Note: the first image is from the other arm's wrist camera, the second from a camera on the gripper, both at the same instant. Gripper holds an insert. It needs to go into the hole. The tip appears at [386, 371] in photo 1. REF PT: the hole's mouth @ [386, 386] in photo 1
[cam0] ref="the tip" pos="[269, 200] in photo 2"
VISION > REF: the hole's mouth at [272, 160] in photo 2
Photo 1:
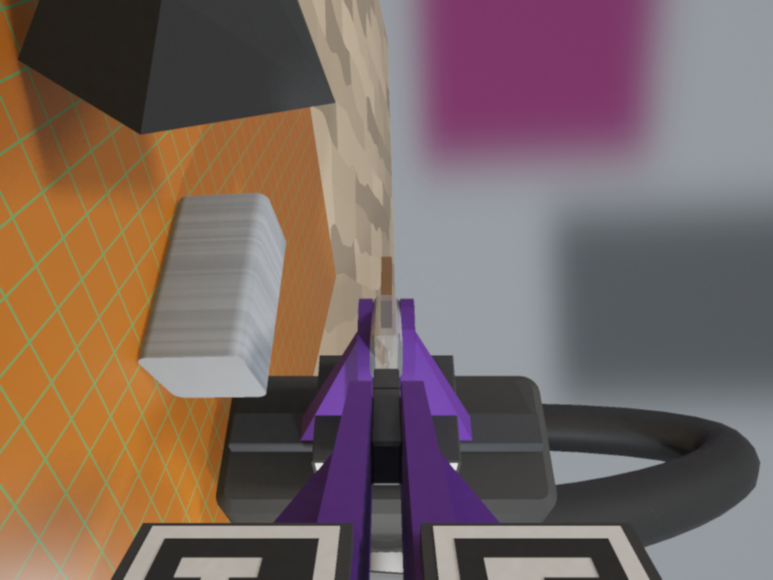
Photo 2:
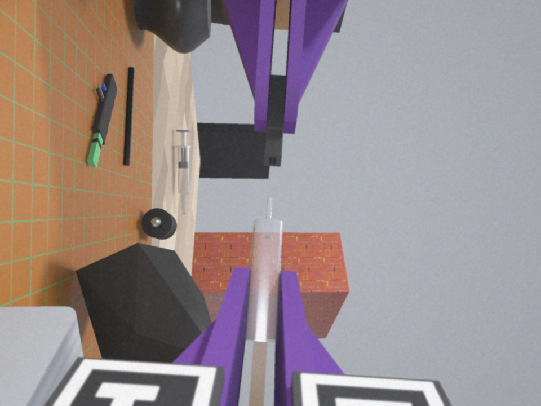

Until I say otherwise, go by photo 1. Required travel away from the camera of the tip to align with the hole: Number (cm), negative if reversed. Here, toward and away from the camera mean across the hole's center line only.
-0.26
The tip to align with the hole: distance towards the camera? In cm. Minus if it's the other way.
+0.26
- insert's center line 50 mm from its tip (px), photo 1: [386, 293]
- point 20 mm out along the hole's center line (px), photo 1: [386, 343]
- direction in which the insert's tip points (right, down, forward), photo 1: [0.00, 0.31, -0.95]
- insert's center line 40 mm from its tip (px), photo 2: [258, 377]
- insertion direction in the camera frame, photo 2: [0.06, -0.95, 0.32]
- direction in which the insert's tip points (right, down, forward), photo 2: [0.06, -0.95, 0.32]
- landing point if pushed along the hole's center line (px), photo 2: [272, 156]
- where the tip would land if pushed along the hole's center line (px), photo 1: [386, 399]
